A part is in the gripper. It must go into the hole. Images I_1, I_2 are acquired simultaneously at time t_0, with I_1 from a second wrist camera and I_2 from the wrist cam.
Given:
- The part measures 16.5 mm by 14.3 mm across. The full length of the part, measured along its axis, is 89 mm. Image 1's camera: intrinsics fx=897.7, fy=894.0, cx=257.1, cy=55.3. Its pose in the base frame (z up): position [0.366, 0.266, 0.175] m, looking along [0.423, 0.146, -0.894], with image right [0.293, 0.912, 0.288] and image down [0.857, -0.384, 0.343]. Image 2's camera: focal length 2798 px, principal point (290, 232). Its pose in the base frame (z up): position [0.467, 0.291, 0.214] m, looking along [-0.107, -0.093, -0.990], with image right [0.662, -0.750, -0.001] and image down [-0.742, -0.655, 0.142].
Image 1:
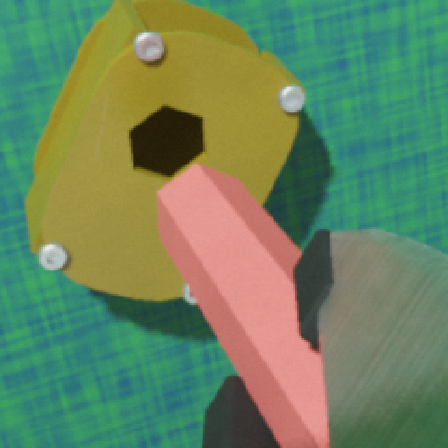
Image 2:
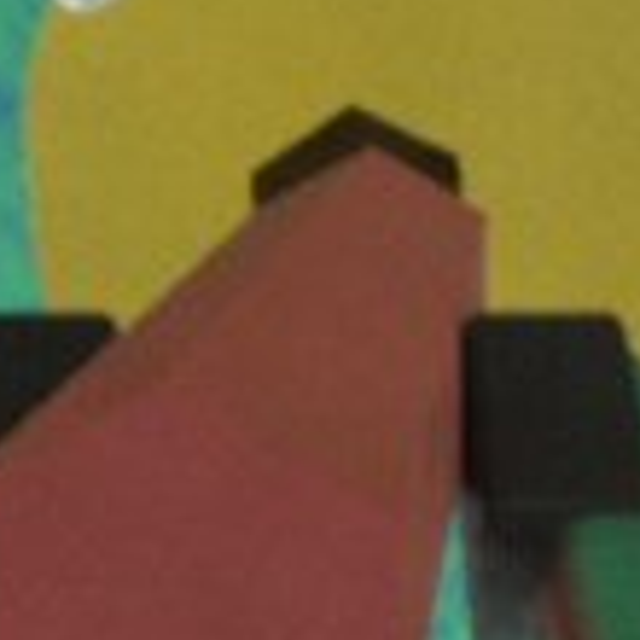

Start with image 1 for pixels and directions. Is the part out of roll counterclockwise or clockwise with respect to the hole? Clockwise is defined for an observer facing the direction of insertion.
clockwise

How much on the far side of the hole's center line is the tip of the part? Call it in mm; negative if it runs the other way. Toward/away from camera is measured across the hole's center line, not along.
0.2

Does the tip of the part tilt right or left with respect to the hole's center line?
left

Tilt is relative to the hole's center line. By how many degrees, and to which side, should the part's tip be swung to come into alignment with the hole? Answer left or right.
5 degrees, right

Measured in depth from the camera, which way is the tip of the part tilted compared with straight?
Away from the camera
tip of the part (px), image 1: (198, 207)
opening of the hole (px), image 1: (168, 144)
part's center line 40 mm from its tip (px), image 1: (289, 335)
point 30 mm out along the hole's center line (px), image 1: (204, 222)
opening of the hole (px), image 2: (359, 225)
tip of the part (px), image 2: (369, 279)
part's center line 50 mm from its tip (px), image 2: (289, 424)
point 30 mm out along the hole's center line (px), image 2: (371, 295)
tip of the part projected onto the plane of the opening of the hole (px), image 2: (360, 223)
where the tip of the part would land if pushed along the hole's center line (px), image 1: (169, 144)

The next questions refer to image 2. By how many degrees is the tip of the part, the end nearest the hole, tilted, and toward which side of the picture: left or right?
6° to the right
